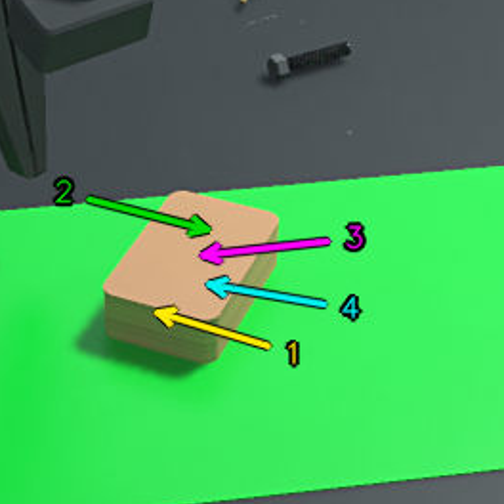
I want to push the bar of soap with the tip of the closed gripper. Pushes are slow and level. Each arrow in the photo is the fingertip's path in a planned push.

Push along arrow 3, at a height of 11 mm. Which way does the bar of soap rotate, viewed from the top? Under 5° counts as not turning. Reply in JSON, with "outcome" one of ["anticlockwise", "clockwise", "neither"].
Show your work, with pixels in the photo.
The push goes from (327, 241) to (203, 255).
In the photo, it goes mostly left.
The center of mass is at (193, 273).
The push's line passes above the center of mass.
Pushing left, above the center of mass, turns it counterclockwise.
Answer: {"outcome": "anticlockwise"}
